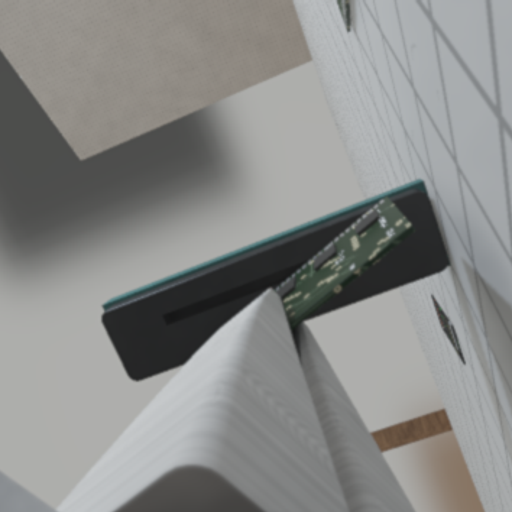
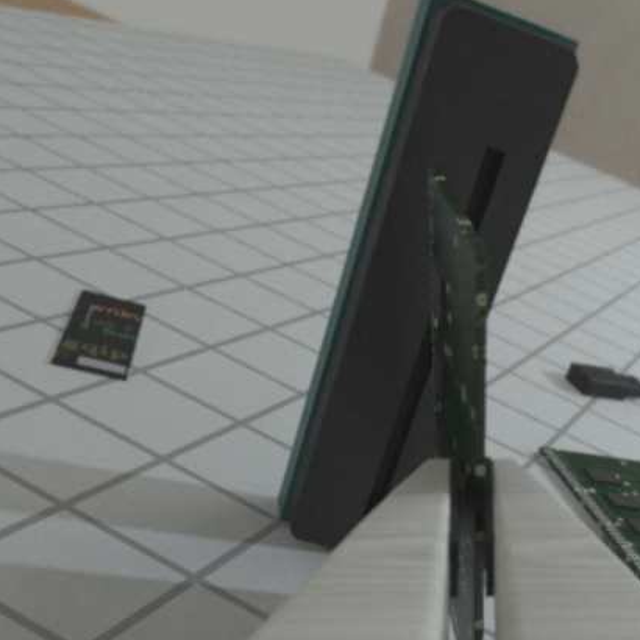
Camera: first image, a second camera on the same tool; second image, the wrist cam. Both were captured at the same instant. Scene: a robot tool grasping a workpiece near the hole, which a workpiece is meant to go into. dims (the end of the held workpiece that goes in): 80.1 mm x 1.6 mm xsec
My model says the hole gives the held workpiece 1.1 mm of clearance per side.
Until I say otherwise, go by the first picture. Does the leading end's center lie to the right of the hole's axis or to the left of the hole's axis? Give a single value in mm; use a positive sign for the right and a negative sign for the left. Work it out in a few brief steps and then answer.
Leading end at (279,288), hole at (281,276)
Gap along the axis ≈ 15.7 mm
Pushed straight in, it lands at (283,277)
Its miss has a component of 1.8 px to the right
Scale that way ≈ 3.16 px/mm
Offset = 1.8 / 3.16 = 0.6 mm
Final answer: 0.6
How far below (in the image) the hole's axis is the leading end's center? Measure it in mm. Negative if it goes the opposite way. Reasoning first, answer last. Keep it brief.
Leading end at (279,288), hole at (281,276)
Gap along the axis ≈ 15.7 mm
Pushed straight in, it lands at (283,277)
Its miss has a component of 1.5 px toward the bottom of the picture
Scale that way ≈ 3.11 px/mm
Offset = 1.5 / 3.11 = 0.5 mm
Final answer: 0.5
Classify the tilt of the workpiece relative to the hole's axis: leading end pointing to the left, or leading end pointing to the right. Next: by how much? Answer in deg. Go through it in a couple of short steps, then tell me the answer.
Leading end at (279,288)
10 mm back along its center line: (278,298)
If it were straight, that would be at (277,296)
The difference has a component of 0.5 px to the right
At about 3.58 px/mm, that's 0.5 / 3.58 = 0.1 mm
Its rear end leans asin(0.1 / 10) = 1° that way, so its leading end points to the left
Final answer: 1° left
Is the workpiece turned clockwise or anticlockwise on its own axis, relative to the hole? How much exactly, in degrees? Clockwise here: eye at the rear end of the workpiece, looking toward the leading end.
19° anticlockwise
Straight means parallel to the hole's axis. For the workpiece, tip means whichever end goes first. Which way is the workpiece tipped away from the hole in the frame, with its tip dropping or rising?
rising
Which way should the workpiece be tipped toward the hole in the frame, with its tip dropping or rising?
dropping
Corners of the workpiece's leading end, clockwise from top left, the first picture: (184,365), (381,200), (385,204), (188,368)
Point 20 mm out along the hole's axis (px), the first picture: (277,290)
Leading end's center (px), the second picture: (436,385)
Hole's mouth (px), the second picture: (427,351)
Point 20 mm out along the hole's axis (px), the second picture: (444,394)
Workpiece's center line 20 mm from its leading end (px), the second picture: (452,433)
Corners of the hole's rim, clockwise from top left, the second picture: (487,146), (506,153), (378,519), (362,516)
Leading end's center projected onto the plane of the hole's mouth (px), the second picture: (424,352)
